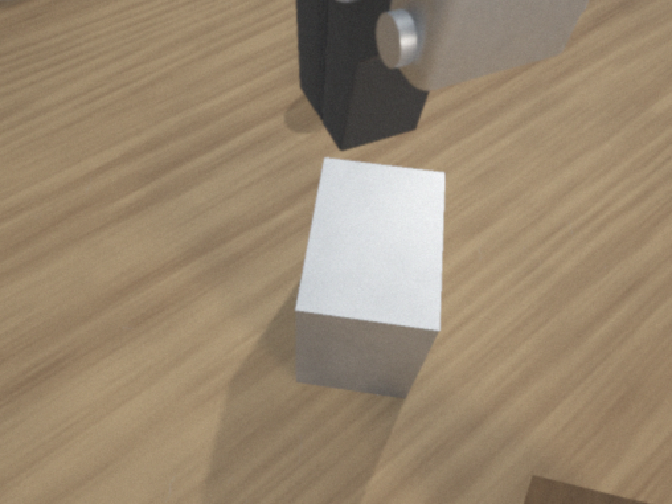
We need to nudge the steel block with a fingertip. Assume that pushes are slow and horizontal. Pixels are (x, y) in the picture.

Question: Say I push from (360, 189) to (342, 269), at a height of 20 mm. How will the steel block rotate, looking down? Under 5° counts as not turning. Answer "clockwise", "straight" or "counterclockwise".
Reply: counterclockwise
